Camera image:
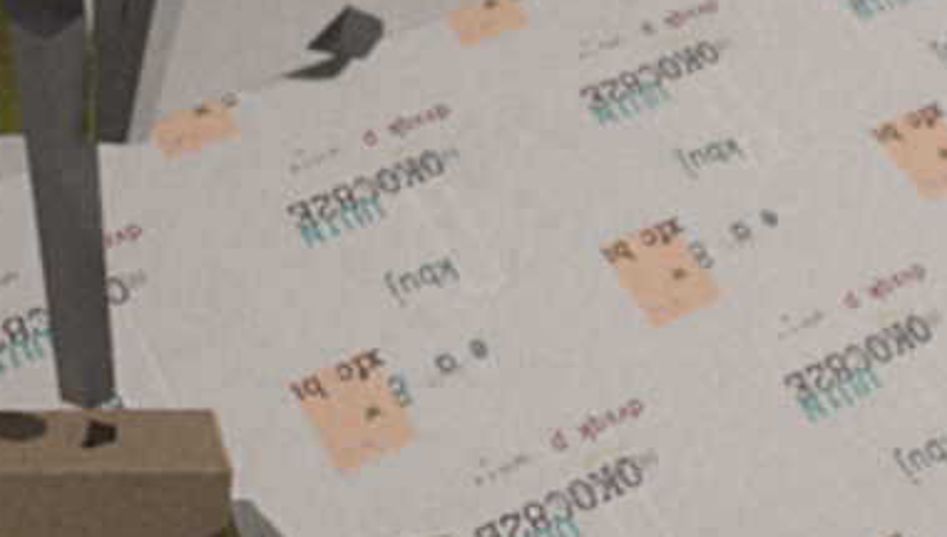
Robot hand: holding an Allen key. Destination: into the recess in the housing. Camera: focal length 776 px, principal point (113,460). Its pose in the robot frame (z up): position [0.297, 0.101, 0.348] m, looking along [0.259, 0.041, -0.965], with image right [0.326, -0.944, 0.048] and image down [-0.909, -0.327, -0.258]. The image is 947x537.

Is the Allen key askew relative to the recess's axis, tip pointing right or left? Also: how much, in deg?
Right, 4°
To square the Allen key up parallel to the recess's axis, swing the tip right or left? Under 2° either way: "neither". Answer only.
Left
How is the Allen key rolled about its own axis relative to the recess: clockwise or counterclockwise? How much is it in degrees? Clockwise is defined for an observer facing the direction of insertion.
Clockwise, 2°
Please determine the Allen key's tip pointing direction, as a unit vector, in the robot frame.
[-0.52, -0.29, -0.81]
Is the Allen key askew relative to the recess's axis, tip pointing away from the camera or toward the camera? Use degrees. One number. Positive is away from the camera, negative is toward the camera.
8
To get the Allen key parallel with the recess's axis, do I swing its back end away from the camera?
Yes
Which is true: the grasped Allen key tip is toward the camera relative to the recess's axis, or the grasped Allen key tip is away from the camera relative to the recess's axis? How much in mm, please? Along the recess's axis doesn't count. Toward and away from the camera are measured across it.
Toward, 2 mm
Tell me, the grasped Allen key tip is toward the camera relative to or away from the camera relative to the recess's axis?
Toward
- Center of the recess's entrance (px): (88,433)
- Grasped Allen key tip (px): (88,393)
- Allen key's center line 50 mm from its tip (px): (50,26)
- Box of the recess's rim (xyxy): [60, 419, 117, 448]
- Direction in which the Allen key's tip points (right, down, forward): [0.07, 0.77, 0.63]
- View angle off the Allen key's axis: 56°
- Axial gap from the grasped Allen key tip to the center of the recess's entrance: 8 mm
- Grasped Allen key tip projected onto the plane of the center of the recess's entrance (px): (89,438)
